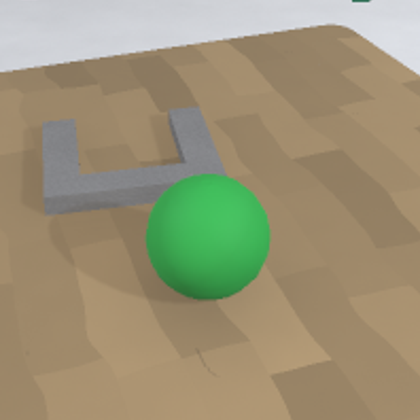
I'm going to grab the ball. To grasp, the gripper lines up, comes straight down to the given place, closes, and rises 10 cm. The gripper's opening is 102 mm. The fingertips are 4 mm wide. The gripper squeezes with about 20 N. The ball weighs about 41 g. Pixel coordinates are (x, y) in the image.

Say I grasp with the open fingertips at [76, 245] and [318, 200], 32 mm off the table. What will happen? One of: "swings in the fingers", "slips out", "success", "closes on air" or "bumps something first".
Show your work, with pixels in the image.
Way in: clear.
The fingers overlap it by 19 mm from their tips.
Width at the pads: 48 mm
Once gripped, the pads press on it about 10° from head-on.
Weight: about 41 g
Center of mass: [208, 236], 2 mm horizontally from the middle of where it's gripped
The pads can hold that.
Answer: success
